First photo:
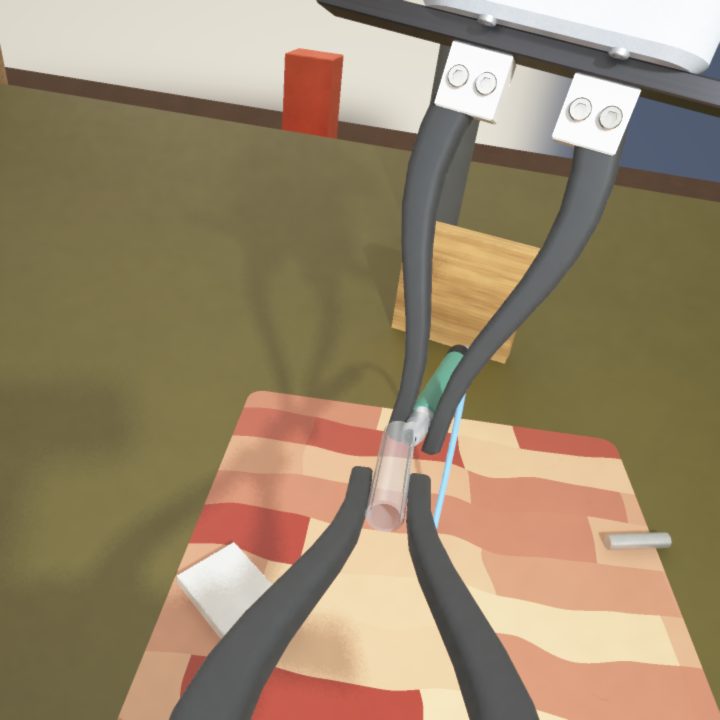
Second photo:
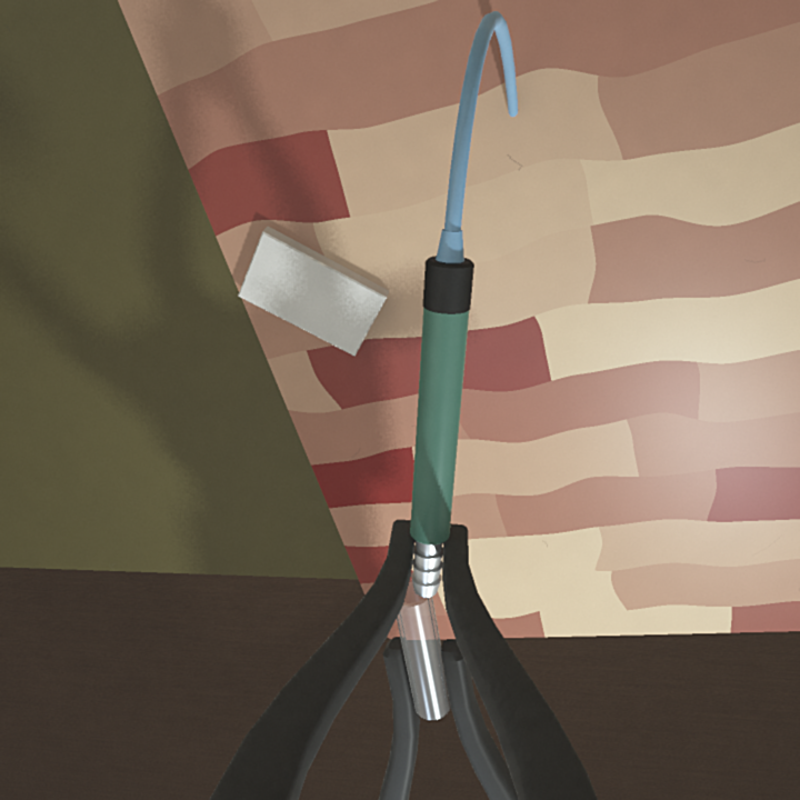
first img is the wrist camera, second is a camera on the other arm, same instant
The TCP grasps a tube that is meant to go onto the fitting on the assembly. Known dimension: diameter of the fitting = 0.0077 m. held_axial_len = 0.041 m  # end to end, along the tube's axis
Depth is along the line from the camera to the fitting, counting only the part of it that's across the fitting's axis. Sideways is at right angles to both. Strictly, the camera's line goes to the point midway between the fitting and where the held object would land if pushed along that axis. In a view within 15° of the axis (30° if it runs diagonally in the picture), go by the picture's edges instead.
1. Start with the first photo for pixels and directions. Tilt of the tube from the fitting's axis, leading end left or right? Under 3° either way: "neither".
left
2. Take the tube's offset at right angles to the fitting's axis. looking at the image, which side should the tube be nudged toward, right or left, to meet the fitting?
right
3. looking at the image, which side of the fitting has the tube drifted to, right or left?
left
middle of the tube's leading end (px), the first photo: (399, 434)
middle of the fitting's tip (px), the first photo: (410, 437)
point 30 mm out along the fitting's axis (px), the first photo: (382, 485)
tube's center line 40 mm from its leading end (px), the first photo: (384, 515)
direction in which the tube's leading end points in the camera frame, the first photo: [0.15, -0.42, 0.90]
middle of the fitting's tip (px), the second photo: (425, 589)
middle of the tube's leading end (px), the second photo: (411, 592)
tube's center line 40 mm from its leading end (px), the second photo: (432, 703)
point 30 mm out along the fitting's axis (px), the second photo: (419, 677)
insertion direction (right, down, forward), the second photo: [0.04, -0.91, -0.40]
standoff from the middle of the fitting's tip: 1 mm
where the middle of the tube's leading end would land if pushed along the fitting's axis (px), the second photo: (411, 588)
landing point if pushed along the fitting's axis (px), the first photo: (400, 433)
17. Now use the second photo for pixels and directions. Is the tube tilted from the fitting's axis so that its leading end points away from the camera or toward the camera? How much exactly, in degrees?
toward, 2°
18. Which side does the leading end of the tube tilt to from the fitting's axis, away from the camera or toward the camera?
toward
